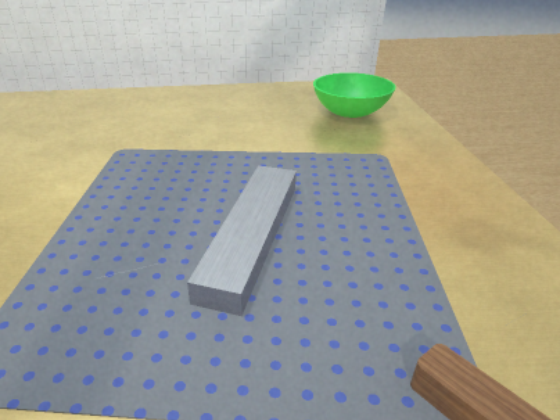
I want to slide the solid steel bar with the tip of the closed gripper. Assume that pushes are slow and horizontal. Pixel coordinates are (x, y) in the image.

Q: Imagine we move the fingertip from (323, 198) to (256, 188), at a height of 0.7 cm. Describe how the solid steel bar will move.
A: It slides, and turns counterclockwise by about 25° (seen from above).

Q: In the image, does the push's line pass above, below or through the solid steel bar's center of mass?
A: Above it

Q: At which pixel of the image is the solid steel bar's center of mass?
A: (251, 226)

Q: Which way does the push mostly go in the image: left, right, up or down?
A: left
